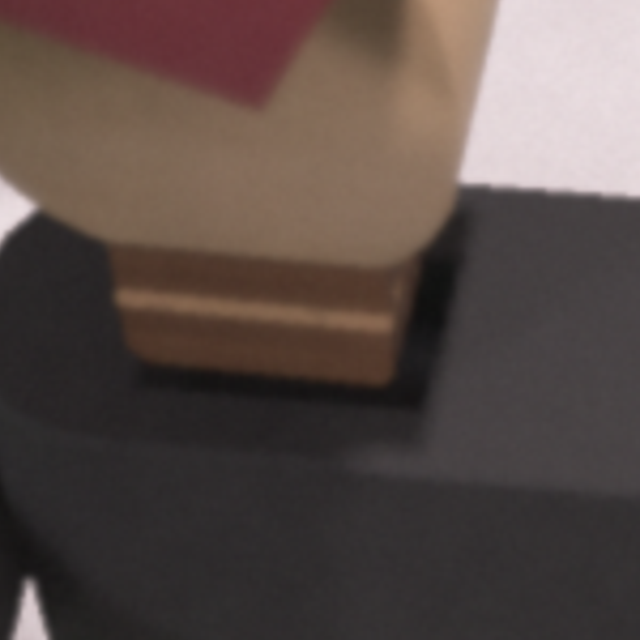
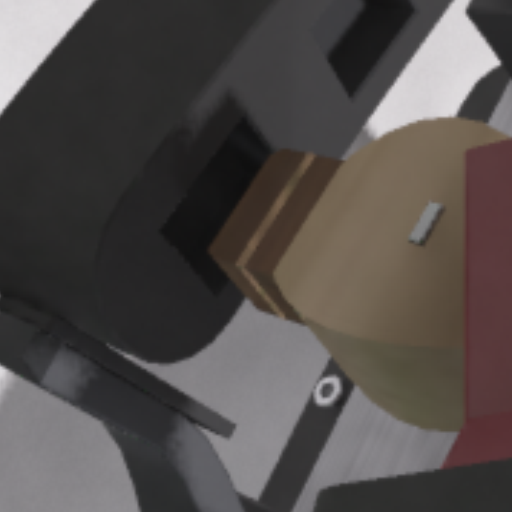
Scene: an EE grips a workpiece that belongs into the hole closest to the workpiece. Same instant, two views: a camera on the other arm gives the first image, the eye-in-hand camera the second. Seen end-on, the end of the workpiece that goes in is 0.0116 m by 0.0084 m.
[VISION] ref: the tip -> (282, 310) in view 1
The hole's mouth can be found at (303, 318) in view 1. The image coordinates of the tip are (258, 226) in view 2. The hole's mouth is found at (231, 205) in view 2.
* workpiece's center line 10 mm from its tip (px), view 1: (262, 144)
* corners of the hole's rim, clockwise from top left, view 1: (191, 235), (459, 257), (422, 407), (140, 382)
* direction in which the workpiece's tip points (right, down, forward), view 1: [-0.02, 0.64, 0.77]
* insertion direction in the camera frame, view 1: [0.01, 0.67, 0.75]
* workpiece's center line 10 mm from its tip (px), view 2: (350, 251)
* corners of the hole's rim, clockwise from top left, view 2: (246, 116), (293, 183), (217, 293), (161, 231)
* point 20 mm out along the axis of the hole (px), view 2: (416, 259)
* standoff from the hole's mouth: 2.4 mm
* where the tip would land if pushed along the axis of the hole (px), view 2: (239, 220)
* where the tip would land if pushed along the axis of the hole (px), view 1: (288, 348)
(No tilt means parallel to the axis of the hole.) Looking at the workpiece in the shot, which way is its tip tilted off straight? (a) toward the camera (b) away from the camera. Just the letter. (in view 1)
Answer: b
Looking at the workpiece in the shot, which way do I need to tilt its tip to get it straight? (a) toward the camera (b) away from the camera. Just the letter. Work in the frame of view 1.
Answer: a
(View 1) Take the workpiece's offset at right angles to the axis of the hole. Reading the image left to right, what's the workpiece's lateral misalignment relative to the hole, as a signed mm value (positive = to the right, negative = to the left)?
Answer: -0.9 mm
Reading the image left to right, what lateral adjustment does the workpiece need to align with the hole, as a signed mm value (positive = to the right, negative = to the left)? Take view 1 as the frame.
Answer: +0.9 mm
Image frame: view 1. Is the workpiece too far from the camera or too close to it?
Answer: Too close to the camera, by 1.7 mm.
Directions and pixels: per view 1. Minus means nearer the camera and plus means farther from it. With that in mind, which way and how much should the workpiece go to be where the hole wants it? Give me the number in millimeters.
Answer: +1.7 mm
